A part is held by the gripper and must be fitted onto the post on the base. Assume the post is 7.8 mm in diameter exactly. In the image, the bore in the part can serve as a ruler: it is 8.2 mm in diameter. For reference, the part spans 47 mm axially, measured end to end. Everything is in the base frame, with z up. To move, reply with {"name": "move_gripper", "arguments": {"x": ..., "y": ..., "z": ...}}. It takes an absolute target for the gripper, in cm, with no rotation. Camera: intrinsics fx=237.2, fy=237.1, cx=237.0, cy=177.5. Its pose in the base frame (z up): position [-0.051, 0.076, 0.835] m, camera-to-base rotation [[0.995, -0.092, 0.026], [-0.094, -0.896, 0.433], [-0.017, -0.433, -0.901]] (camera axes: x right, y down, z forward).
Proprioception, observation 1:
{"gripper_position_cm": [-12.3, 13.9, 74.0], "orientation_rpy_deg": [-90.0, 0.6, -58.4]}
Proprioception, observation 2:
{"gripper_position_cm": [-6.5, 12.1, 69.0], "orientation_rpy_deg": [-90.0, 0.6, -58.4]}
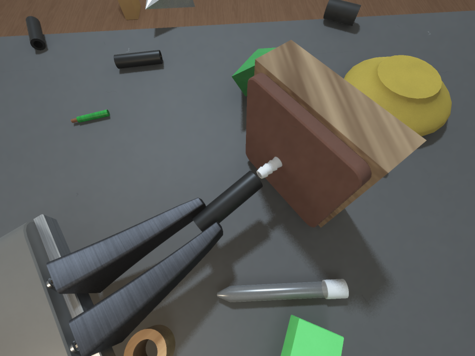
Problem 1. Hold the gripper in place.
{"name": "move_gripper", "arguments": {"x": -6.5, "y": 12.1, "z": 69.0}}
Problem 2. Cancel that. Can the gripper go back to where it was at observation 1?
{"name": "move_gripper", "arguments": {"x": -12.3, "y": 13.9, "z": 74.0}}
